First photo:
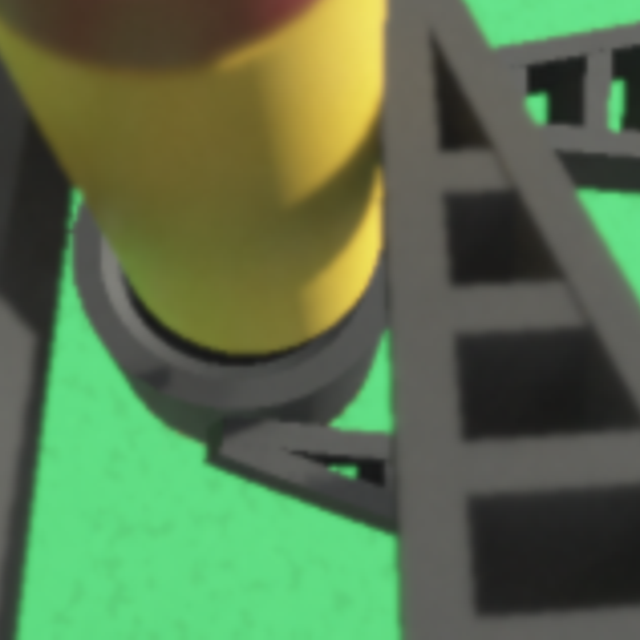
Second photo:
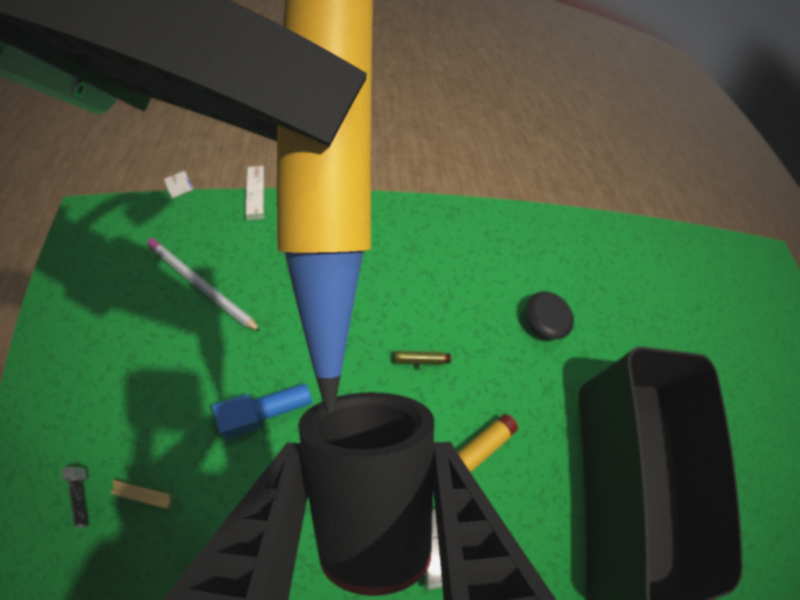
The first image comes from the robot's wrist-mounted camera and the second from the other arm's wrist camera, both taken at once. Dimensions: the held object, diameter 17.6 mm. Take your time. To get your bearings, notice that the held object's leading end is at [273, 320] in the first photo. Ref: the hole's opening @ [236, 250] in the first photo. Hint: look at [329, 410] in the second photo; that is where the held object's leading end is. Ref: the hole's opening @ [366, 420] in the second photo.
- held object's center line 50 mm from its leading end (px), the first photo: [230, 160]
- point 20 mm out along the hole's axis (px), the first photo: [229, 198]
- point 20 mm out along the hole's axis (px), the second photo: [361, 331]
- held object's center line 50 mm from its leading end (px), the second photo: [323, 158]
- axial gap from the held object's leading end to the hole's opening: 0.0044 m
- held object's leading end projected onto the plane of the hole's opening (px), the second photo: [331, 429]
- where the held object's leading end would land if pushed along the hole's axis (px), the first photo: [274, 328]
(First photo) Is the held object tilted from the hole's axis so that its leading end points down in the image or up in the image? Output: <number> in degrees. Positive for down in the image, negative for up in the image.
1
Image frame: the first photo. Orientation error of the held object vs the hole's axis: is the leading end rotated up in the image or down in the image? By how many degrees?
down, 1 degree
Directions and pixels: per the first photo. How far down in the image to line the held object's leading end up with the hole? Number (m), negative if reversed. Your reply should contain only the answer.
-0.0073
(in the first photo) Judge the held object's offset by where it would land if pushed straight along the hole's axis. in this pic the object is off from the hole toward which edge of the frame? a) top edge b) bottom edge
b
